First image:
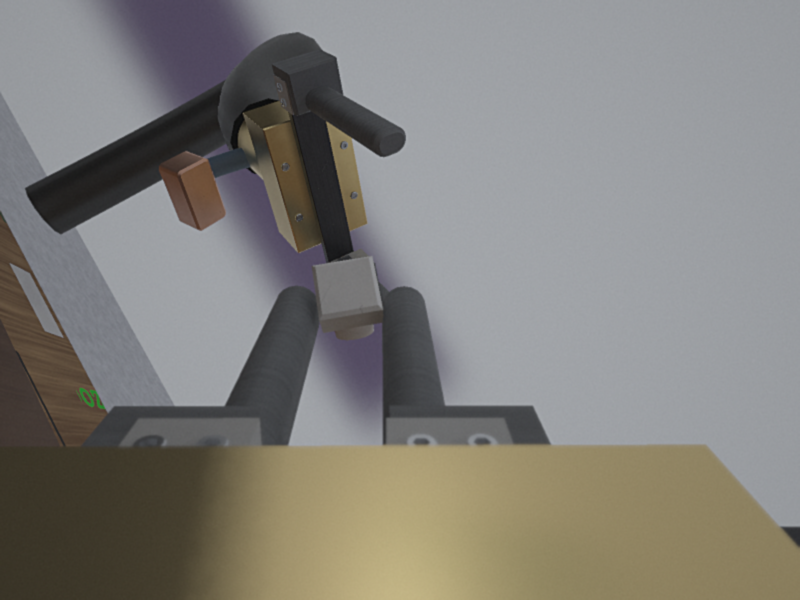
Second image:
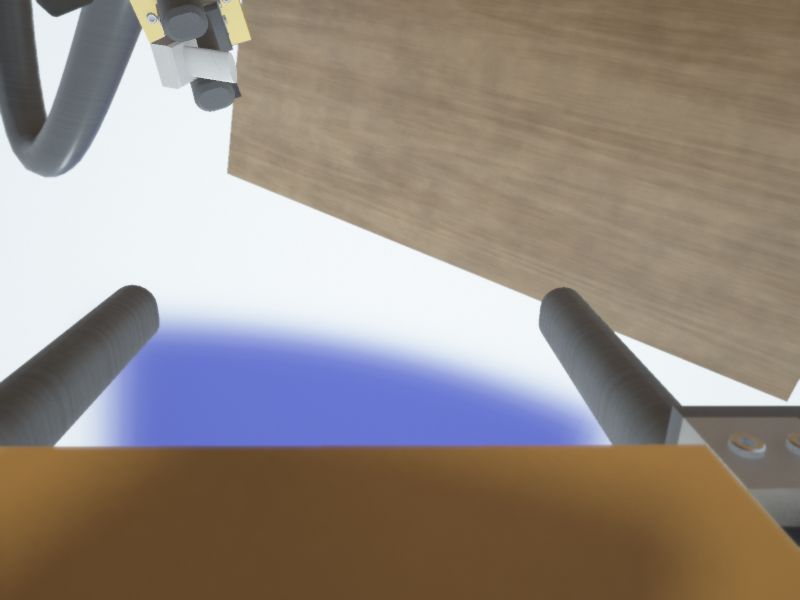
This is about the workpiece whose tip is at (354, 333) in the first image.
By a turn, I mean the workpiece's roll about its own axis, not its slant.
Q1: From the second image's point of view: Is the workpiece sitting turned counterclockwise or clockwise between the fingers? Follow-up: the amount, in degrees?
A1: clockwise, 10°
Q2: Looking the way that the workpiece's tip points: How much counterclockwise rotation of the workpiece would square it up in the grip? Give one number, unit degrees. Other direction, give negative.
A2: -10
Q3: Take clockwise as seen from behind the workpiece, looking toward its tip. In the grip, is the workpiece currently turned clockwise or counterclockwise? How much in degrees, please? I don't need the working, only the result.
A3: counterclockwise, 10°
